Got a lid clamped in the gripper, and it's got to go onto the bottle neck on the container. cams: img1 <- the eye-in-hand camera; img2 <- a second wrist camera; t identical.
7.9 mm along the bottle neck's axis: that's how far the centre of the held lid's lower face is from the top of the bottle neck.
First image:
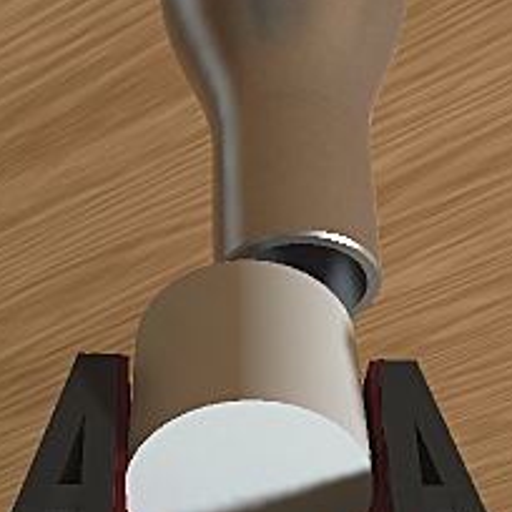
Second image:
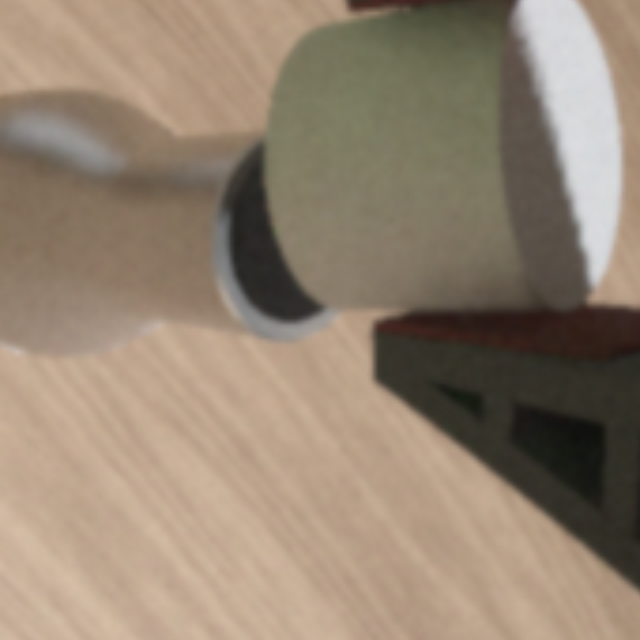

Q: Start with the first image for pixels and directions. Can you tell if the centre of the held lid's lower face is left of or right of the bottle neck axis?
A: left
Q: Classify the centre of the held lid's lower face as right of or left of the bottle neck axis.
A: left
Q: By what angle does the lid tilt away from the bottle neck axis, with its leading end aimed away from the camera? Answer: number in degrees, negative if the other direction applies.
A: 17
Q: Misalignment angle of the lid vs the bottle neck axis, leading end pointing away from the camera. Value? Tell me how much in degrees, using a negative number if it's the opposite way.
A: 17
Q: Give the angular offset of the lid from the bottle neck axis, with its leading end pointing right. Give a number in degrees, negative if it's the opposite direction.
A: 0
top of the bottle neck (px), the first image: (298, 286)
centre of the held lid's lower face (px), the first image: (246, 348)
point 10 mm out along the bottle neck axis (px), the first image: (302, 365)
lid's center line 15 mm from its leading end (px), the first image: (249, 447)
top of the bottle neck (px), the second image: (295, 235)
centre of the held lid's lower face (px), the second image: (342, 167)
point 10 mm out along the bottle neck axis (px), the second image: (365, 238)
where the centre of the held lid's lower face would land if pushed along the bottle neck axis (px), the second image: (287, 168)
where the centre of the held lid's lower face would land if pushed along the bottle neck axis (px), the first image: (245, 286)
